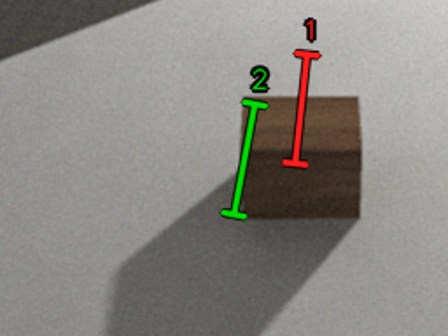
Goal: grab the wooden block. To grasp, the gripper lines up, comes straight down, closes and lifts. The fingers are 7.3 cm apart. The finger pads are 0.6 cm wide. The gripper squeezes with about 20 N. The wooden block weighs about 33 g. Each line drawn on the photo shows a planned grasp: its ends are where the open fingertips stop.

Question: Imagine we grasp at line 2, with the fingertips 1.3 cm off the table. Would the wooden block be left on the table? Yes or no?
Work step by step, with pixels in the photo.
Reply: Open fingertips: (234, 214) and (254, 104)
Way in: clear.
The fingers overlap it by 2.0 cm from their tips.
Width at the pads: 3.4 cm
Once gripped, the pads press on it head-on.
Weight: about 33 g
Center of mass: (301, 157), 2.2 cm horizontally from the middle of where it's gripped
The pads can hold that.
Answer: No
